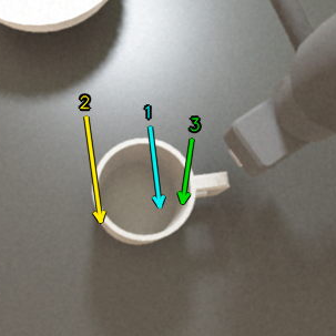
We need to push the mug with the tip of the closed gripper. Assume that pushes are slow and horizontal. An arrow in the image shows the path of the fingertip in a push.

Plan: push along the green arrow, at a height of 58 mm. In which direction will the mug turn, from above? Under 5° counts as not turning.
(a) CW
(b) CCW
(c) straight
a
